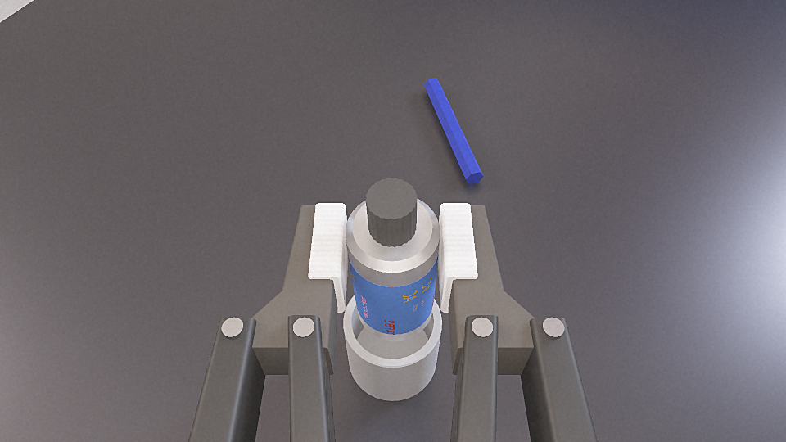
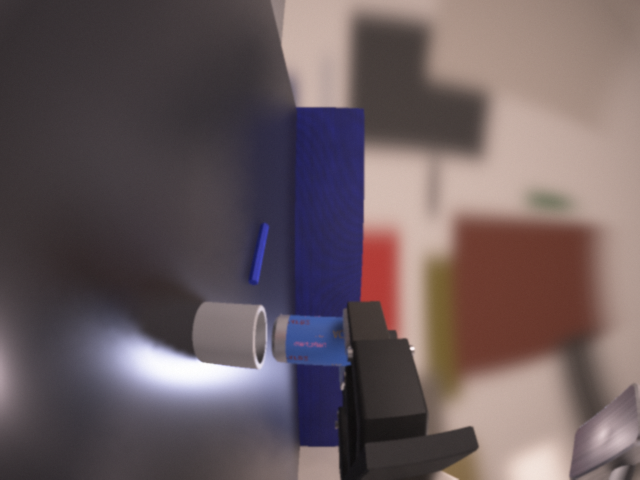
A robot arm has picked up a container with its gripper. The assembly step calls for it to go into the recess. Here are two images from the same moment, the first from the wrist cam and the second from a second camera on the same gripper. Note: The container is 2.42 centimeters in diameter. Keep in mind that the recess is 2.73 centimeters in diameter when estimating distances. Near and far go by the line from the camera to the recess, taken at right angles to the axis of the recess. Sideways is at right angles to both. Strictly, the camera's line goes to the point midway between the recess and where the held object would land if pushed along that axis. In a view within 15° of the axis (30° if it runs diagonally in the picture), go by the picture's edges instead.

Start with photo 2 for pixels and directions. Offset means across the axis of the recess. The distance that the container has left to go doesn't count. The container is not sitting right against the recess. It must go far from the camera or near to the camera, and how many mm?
Near to the camera, by 1.1 mm.
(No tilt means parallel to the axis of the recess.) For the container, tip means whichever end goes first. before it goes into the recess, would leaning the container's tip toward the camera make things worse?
no
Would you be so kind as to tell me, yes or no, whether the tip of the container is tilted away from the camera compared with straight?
Yes
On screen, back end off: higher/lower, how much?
Lower, 2°
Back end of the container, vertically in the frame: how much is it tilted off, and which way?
2°, down
